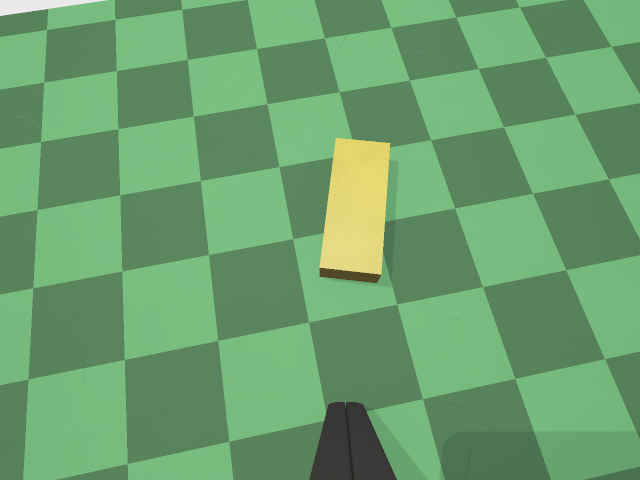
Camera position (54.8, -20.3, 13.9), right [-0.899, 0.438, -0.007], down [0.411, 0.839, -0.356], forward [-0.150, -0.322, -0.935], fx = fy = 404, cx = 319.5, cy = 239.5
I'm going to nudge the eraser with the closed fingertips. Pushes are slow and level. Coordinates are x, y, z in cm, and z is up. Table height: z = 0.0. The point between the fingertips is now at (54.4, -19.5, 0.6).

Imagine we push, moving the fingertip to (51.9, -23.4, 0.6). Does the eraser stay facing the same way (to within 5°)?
Yes.

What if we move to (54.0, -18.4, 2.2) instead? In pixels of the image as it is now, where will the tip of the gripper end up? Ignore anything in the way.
(383, 447)

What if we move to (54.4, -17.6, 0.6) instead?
(376, 474)
